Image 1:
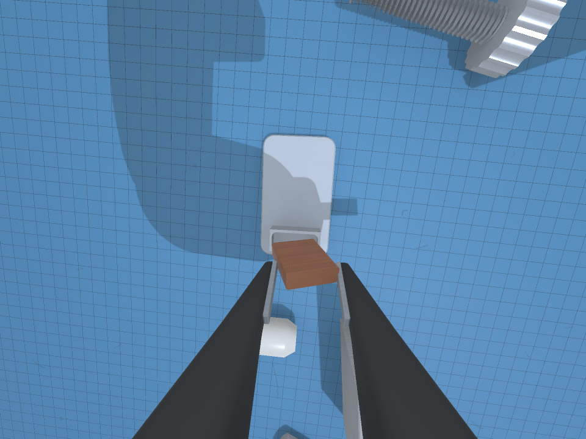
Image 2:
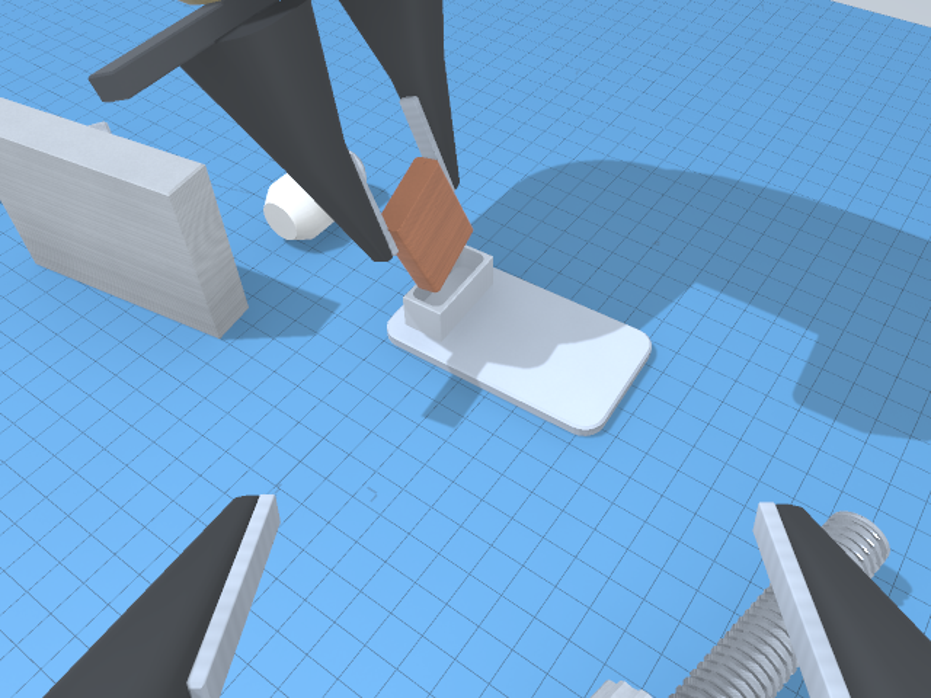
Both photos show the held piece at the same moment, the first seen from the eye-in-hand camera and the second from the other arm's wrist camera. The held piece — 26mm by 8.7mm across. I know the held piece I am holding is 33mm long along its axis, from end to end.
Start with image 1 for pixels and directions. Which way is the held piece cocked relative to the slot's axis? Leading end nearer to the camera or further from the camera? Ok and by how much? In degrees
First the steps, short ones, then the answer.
Leading end at (293,247)
30 mm back along its center line: (310,274)
If it were straight, that would be at (290,265)
The difference has a component of 6.1 px further from the camera
At about 2.03 px/mm, that's 6.1 / 2.03 = 3.0 mm
Its rear end leans asin(3.0 / 30) = 6° that way, so its leading end points nearer to the camera
Answer: nearer, 6 degrees

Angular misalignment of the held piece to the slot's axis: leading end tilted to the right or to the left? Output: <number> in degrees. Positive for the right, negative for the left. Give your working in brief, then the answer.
Leading end at (293,247)
30 mm back along its center line: (310,274)
If it were straight, that would be at (290,265)
The difference has a component of 22.2 px to the right
At about 2.14 px/mm, that's 22.2 / 2.14 = 10.4 mm
Its rear end leans asin(10.4 / 30) = 20° that way, so its leading end points to the left
Answer: -20

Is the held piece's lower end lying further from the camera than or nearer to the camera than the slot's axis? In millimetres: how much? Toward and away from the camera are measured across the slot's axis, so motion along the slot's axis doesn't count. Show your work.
Image 1: leading end at (293,247), slot at (294,242)
Image 2: leading end at (445,257), slot at (449,275)
Let g be the gap along the axis, d the offset away from image 1's camera, and s the offset to the right in image 1
s ≈ 0.2 mm
In image 1 it looks 3.0 mm out along the axis: 0.27 g + 0.96 d = 3.0
In image 2 it looks 5.8 mm out along the axis: 0.72 g + 0.47 d - 0.5 s = 5.8
Solving: g = 7.5 mm, d = 1.0 mm
Answer: further, 1.0 mm

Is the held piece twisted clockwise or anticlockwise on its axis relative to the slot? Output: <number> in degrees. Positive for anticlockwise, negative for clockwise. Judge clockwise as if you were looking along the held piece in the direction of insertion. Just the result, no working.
+3
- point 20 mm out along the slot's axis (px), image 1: (292,252)
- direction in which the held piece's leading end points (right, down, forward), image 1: [-0.27, -0.32, 0.91]
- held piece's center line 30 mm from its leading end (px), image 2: (411,199)
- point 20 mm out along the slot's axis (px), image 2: (447,228)
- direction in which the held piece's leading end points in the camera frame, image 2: [0.31, 0.47, 0.83]
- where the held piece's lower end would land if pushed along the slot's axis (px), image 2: (446,274)
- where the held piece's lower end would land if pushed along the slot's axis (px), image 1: (294,243)
